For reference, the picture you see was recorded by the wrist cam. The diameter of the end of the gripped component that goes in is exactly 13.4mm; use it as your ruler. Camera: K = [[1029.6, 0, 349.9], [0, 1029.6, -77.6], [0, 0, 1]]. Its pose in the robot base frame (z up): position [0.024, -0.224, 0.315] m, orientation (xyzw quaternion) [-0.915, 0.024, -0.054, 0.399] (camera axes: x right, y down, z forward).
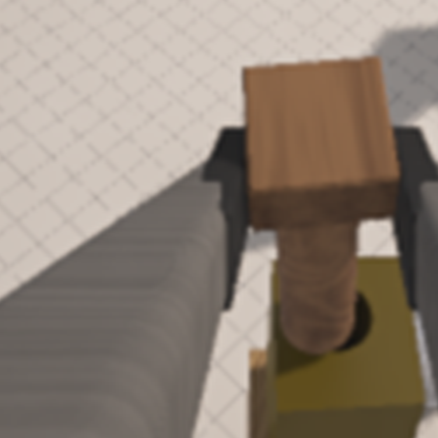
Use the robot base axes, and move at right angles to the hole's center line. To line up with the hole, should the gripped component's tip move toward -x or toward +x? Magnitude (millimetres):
+x, 4.0 mm

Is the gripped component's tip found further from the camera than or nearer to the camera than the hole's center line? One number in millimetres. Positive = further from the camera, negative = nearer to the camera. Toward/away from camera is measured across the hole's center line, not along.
-2.5

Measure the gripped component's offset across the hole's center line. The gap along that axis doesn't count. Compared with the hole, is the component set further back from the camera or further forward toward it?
Further forward

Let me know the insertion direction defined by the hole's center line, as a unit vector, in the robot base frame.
[0.00, 0.00, -1.00]

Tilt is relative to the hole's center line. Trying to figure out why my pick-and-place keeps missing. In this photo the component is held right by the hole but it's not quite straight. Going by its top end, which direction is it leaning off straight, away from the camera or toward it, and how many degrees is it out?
Toward the camera, 6°

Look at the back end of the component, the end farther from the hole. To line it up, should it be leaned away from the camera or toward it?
Away

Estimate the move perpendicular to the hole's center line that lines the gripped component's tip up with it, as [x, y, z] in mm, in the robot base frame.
[4.0, 1.7, 0.0]

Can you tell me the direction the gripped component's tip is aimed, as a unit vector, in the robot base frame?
[0.06, 0.10, -0.99]

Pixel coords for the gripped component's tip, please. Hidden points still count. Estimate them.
[317, 320]

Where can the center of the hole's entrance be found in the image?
[337, 316]

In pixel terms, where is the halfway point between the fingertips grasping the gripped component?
[321, 164]

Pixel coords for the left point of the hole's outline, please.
[301, 311]

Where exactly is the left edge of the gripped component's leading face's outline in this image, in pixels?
[291, 316]

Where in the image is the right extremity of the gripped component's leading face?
[343, 323]

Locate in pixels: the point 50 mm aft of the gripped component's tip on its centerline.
[317, 194]

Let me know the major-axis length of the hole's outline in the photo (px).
72 px

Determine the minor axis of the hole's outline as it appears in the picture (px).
68 px

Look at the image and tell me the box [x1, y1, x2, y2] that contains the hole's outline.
[301, 283, 372, 351]

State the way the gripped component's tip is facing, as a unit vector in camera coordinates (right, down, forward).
[-0.02, 0.66, 0.75]

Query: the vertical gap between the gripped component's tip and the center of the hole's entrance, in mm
2.5 mm

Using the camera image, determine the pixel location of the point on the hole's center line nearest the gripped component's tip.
[337, 310]

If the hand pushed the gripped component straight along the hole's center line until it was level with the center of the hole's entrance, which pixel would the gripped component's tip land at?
[316, 326]

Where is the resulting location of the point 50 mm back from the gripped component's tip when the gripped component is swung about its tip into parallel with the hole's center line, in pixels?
[335, 164]

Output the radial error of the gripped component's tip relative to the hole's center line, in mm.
4.4 mm
